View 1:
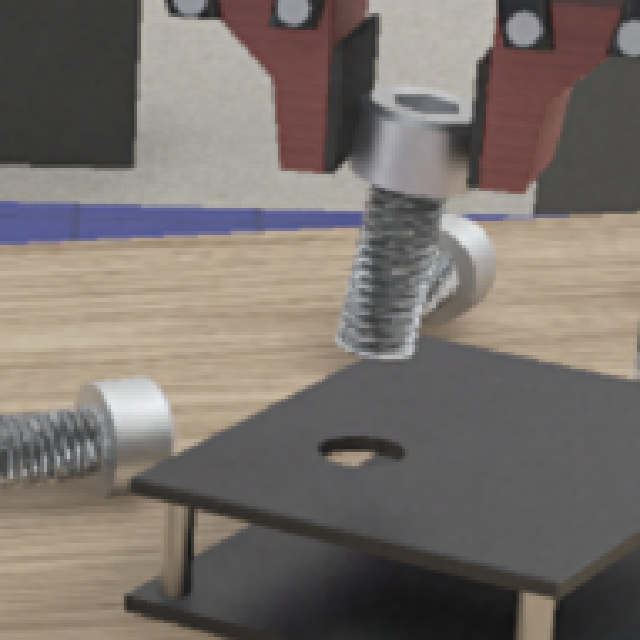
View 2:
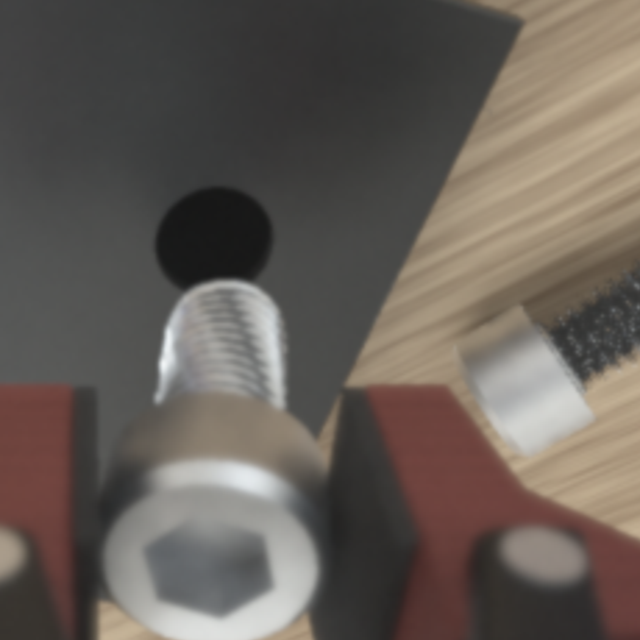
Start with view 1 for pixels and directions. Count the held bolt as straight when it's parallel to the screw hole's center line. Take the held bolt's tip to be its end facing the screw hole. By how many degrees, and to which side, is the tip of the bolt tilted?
8° to the left
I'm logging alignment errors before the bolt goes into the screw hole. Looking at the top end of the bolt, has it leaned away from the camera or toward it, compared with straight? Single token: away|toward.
toward
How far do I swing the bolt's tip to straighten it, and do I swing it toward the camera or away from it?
2°, toward the camera
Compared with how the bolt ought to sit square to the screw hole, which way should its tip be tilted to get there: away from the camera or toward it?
Toward it
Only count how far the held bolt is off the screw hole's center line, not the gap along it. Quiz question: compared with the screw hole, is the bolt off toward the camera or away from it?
Away from it
